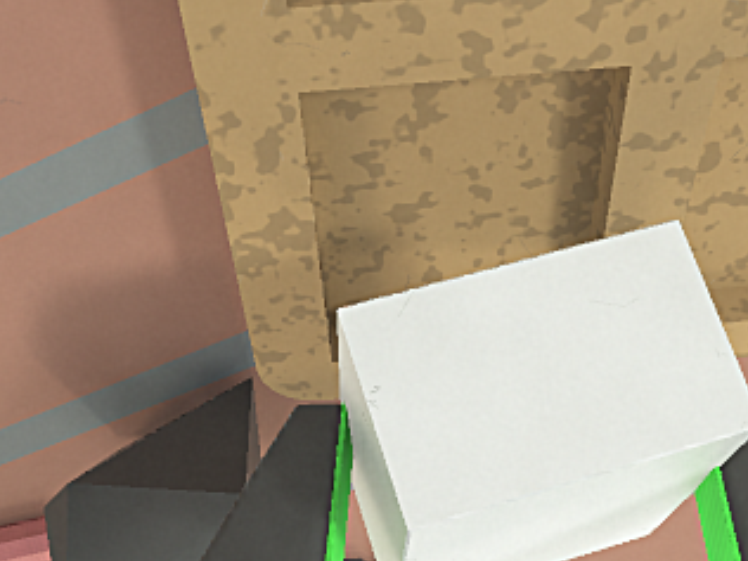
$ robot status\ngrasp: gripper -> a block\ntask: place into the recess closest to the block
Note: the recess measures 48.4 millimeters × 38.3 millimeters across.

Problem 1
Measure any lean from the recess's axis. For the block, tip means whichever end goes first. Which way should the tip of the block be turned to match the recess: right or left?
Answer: Right
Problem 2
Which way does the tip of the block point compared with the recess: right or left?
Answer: Left
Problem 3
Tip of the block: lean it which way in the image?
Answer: Right
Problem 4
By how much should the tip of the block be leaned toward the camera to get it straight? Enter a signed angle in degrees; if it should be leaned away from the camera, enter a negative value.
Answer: -19°
